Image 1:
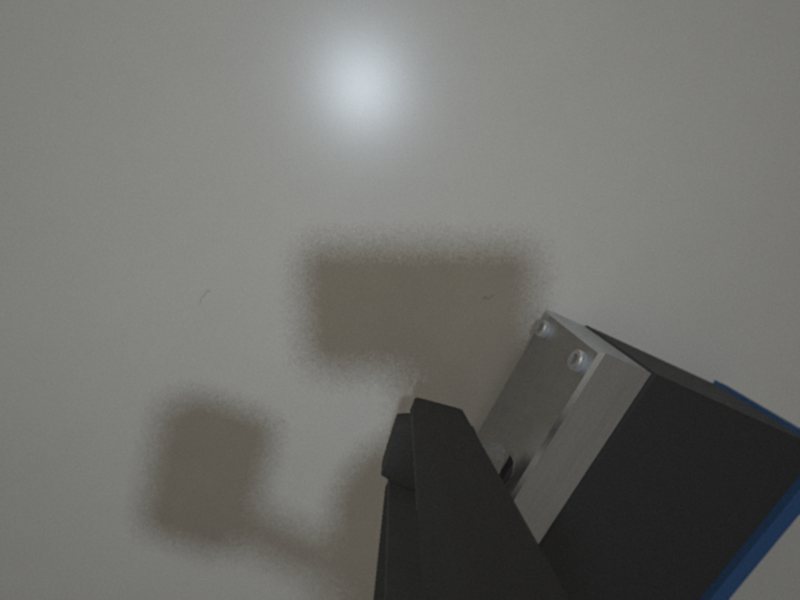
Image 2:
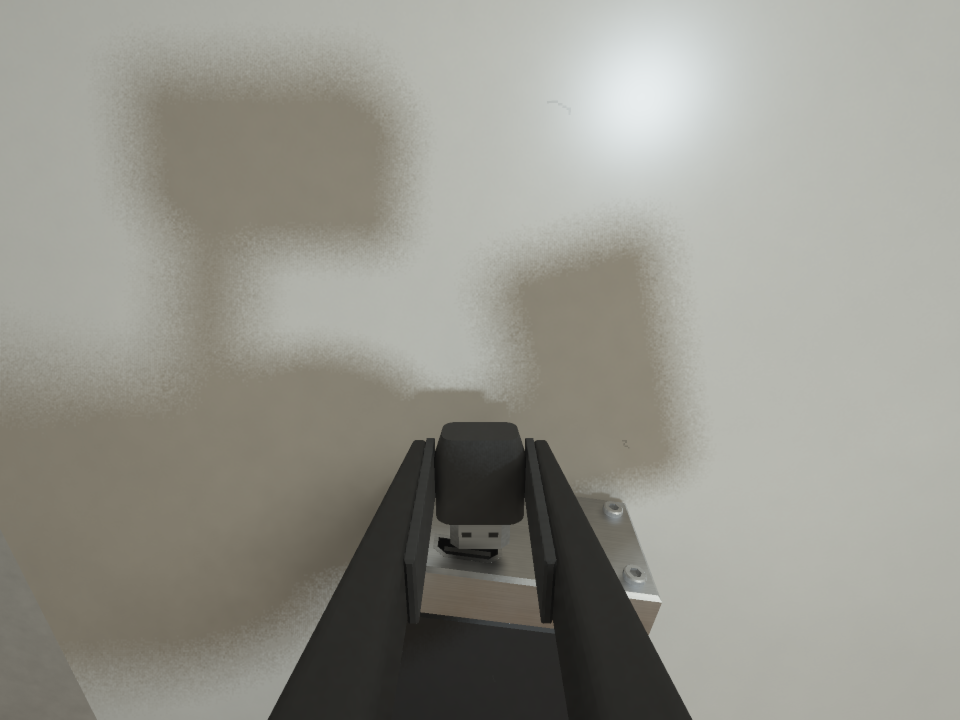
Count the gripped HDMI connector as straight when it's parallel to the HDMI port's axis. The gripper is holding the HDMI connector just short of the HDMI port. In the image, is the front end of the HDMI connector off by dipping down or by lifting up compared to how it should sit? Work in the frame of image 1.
up

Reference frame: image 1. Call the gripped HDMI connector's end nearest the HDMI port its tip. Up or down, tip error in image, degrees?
Up 7°

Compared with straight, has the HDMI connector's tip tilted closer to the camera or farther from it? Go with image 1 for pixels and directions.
Closer to the camera.

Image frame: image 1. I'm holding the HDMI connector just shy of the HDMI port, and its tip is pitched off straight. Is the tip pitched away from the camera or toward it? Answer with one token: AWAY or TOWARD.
TOWARD

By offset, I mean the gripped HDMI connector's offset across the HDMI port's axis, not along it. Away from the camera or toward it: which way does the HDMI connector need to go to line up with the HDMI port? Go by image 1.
away

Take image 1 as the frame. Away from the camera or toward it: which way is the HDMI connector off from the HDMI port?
toward

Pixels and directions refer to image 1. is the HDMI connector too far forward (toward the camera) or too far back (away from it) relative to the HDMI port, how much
too far forward, 1.5 mm

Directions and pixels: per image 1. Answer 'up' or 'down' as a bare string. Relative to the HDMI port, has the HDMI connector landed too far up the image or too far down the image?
up
